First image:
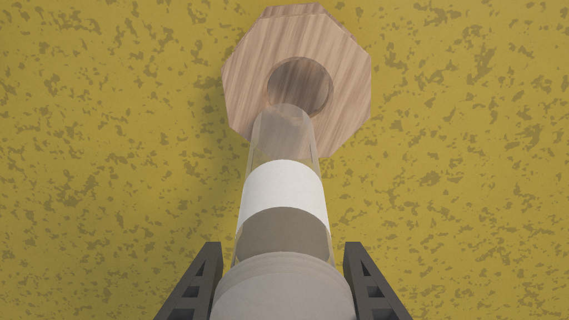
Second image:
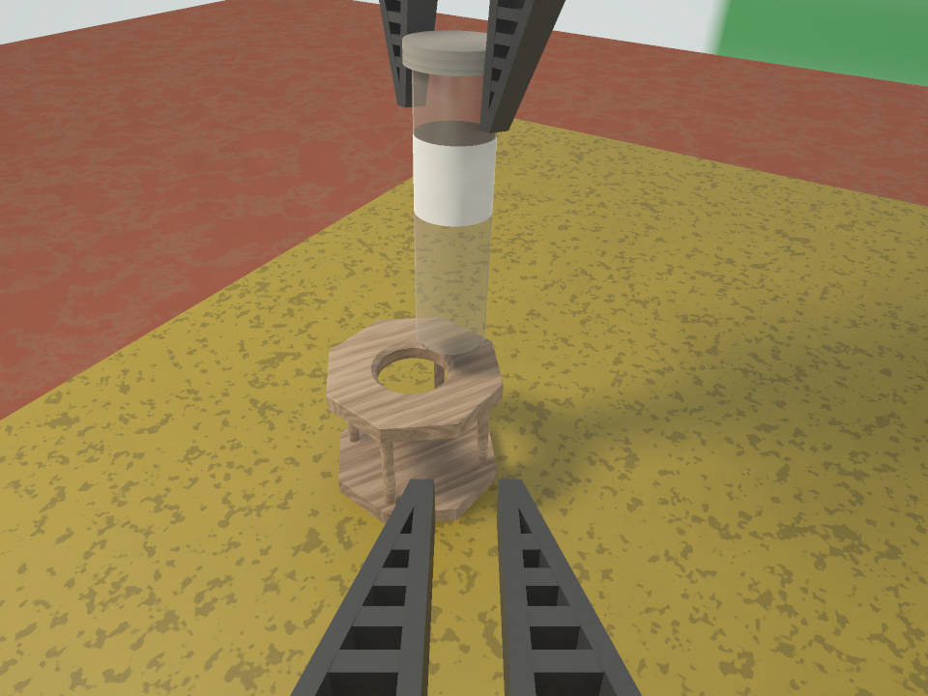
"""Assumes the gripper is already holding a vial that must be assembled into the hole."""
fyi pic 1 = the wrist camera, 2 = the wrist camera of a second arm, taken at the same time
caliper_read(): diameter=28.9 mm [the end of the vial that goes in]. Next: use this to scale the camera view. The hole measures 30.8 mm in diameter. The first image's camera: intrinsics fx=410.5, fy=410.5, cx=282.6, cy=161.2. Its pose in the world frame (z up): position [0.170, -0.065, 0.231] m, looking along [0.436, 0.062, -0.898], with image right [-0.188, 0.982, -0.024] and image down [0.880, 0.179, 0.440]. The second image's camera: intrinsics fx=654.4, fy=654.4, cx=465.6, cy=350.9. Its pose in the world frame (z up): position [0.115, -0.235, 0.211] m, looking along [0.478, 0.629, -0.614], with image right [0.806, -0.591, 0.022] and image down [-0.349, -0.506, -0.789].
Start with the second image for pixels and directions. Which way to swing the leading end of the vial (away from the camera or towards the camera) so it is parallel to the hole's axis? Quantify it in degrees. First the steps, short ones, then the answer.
Leading end at x=450, y=336
50 mm back along its center line: x=452, y=225
If it were straight, that would be at x=451, y=228
The difference has a component of 2.7 px away from the camera
At about 1.25 px/mm, that's 2.7 / 1.25 = 2.2 mm
Its back end leans asin(2.2 / 50) = 3° that way, so its leading end points towards the camera
=> Away, 3 degrees
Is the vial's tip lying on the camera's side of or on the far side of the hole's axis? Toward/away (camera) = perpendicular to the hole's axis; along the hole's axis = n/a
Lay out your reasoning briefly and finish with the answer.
The second image: leading end at x=450, y=336, hole at x=412, y=366
The first image: leading end at x=283, y=131, hole at x=297, y=92
Let g be the gap along the axis, d the offset away from the second image's camera, and s the offset to the right in the second image
s ≈ 16.1 mm
In the second image it looks 11.9 mm out along the axis: 0.78 g + 0.63 d - 0.02 s = 11.9
In the first image it looks -7.7 mm across the axis (right is positive): 0.68 d - 0.73 s = -7.7
Solving: g = 10.9 mm, d = 6.0 mm
=> Far side
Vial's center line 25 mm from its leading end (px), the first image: x=283, y=155
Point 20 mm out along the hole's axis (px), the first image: x=298, y=105
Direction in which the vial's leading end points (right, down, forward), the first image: [0.00, -0.47, 0.88]
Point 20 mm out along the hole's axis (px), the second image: x=411, y=327
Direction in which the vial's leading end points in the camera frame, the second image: [-0.03, 0.82, 0.58]
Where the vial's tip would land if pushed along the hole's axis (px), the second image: x=450, y=357
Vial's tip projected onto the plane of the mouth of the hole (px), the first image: x=283, y=122
